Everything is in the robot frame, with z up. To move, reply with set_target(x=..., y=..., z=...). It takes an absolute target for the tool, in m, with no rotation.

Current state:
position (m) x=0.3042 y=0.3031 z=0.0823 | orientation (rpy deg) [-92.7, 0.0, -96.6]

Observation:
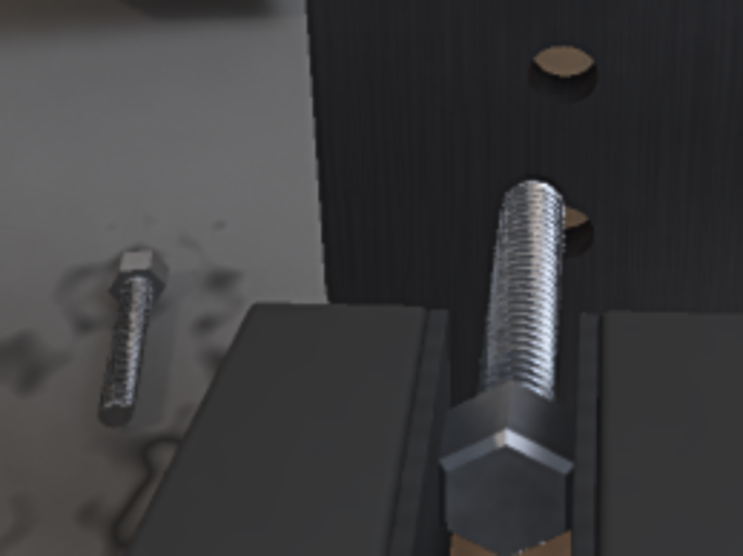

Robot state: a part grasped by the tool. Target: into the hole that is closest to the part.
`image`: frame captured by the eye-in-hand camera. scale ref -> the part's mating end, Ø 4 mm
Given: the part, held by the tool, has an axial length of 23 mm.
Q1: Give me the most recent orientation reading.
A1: [-92.7, 0.0, -96.6]

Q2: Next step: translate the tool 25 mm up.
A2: set_target(x=0.3042, y=0.3031, z=0.1073)
